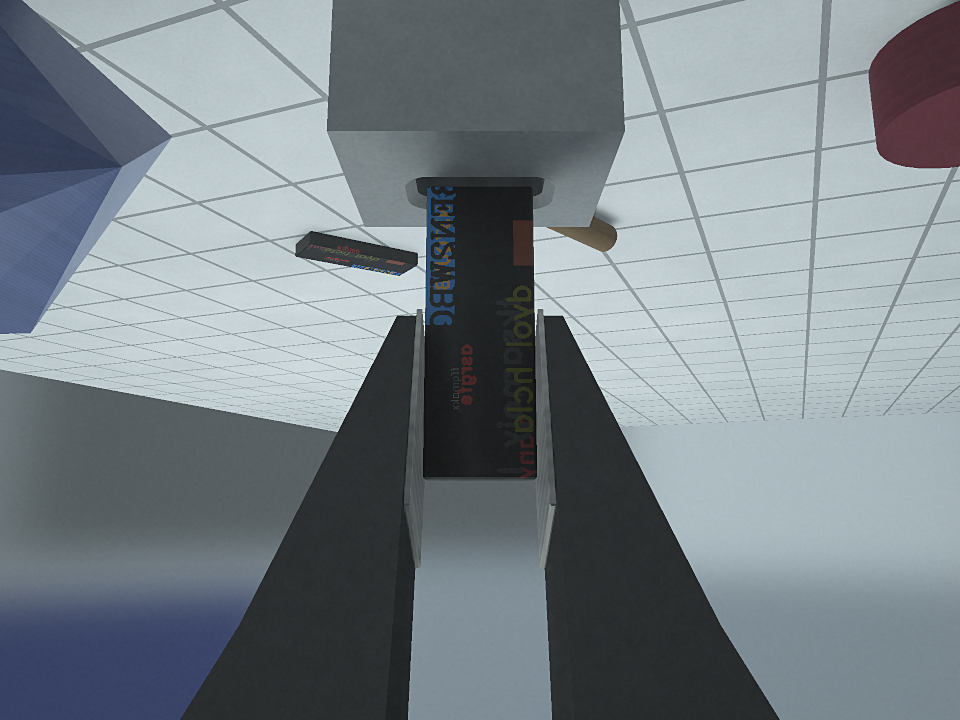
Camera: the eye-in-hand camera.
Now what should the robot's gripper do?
It's lined up and straight, so slide it straight in.

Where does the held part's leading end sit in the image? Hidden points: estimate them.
[479, 192]

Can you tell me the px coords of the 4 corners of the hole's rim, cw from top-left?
[413, 181], [546, 181], [541, 205], [418, 205]

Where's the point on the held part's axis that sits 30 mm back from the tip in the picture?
[479, 405]

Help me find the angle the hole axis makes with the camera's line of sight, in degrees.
65.9 degrees

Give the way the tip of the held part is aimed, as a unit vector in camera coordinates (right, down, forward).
[0.00, -0.98, 0.20]

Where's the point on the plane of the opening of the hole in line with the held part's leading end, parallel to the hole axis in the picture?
[479, 191]

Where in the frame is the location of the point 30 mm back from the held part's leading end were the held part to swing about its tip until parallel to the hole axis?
[479, 405]
